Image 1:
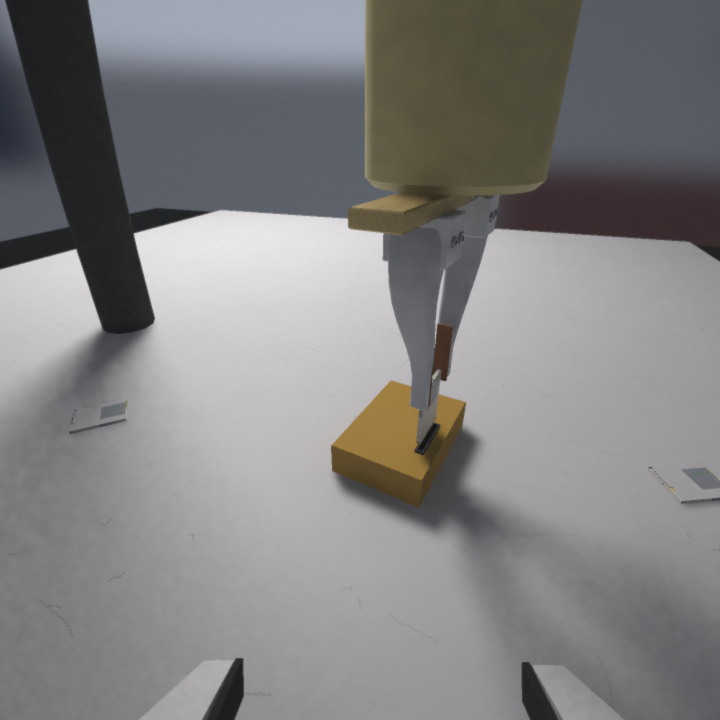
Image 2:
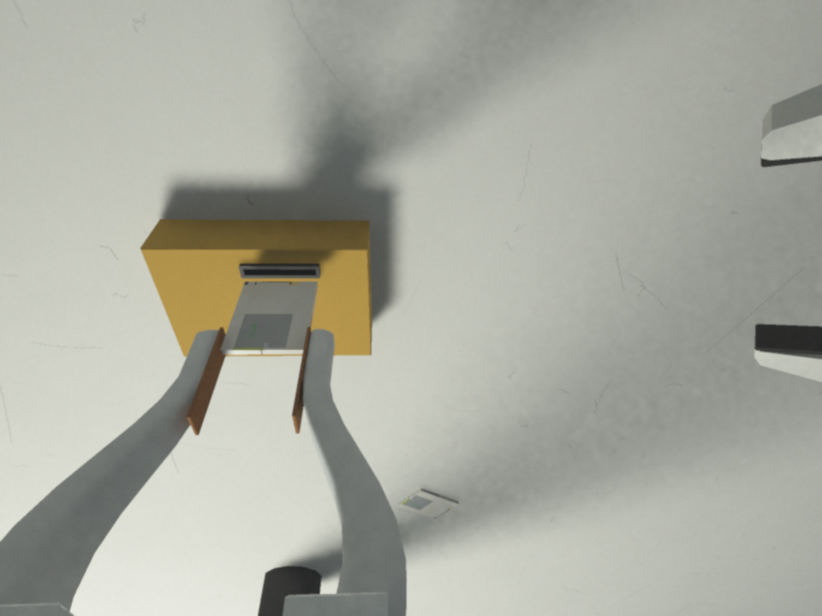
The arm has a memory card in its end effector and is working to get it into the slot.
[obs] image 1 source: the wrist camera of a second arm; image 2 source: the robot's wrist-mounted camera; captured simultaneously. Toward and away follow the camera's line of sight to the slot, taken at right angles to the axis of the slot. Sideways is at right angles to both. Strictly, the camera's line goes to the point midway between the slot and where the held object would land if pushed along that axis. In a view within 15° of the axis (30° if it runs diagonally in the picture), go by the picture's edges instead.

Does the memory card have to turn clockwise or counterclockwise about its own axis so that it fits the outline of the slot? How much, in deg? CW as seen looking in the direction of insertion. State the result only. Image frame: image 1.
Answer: 0°

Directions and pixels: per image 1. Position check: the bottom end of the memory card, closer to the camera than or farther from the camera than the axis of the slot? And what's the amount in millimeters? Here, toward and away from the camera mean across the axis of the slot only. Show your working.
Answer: Image 1: leading end at [426, 430], slot at [428, 436]
Image 2: leading end at [281, 283], slot at [279, 272]
Let g be the gap along the axis, d the offset away from image 1's camera, and s the offset to the right in image 1
s ≈ -1.3 mm
In image 1 it looks 3.1 mm out along the axis: 0.77 g + 0.64 d = 3.1
In image 2 it looks 1.6 mm across the axis (right is positive): -0.8 d - 0.6 s = 1.6
Solving: g = 4.9 mm, d = -1.0 mm
Answer: Closer, 1.0 mm
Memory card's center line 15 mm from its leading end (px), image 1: [428, 407]
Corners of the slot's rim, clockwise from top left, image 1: [433, 423], [438, 425], [422, 451], [417, 449]
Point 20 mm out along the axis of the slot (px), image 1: [431, 406]
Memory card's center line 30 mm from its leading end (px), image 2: [265, 347]
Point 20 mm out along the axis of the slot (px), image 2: [269, 310]
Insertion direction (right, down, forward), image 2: [-0.04, -0.65, 0.75]
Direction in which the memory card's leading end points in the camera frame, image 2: [-0.04, -0.65, 0.75]
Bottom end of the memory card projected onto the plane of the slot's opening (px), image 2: [284, 274]
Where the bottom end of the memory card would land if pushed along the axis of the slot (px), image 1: [425, 437]
